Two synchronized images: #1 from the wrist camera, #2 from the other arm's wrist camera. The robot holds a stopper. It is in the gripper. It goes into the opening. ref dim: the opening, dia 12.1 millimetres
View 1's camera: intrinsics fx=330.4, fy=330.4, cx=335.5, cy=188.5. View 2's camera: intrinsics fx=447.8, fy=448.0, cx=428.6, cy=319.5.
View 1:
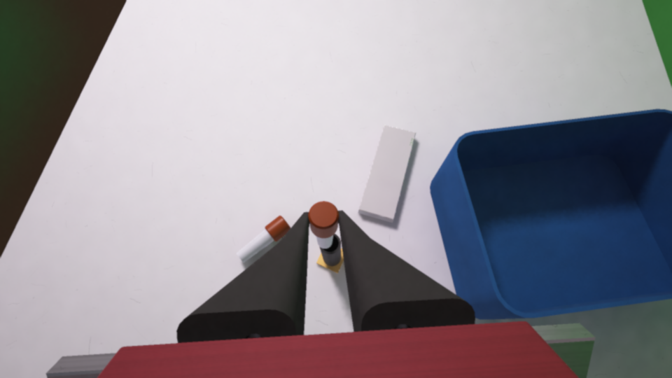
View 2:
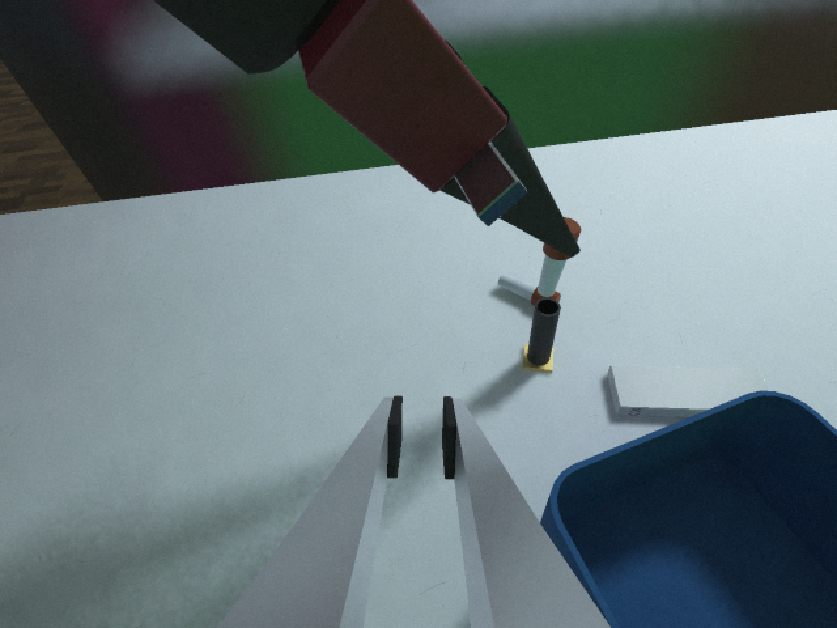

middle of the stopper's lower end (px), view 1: (324, 241)
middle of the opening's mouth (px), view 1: (329, 243)
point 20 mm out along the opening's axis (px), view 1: (328, 235)
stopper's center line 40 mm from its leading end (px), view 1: (323, 218)
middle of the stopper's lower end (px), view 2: (545, 290)
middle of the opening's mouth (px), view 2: (547, 306)
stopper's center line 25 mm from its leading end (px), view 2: (555, 258)
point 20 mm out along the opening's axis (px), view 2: (552, 282)
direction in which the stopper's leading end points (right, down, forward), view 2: [-0.01, 0.65, 0.76]
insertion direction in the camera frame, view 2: [0.07, 0.66, 0.75]
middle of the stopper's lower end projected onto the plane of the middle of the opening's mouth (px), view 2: (543, 303)
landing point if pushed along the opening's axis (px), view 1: (325, 245)

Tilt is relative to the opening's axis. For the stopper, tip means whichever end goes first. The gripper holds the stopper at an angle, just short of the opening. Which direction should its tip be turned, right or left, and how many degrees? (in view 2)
Right, 5 degrees

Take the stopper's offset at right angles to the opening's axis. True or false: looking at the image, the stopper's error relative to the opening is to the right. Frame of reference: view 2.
False

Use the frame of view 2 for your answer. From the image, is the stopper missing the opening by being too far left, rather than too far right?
Yes

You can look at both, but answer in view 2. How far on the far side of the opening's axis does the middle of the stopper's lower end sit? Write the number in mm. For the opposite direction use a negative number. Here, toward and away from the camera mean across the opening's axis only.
+1.8

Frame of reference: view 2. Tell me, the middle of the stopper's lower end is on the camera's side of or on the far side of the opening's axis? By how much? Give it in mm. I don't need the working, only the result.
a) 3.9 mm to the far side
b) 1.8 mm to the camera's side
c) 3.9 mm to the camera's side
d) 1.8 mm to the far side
d

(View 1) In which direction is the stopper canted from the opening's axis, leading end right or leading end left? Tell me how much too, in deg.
left, 2 degrees

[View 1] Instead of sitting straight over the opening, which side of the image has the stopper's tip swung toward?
Left

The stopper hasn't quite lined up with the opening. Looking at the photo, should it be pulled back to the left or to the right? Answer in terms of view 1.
It should be pulled back to the right.

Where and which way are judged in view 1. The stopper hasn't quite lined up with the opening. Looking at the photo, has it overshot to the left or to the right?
It has overshot to the left.
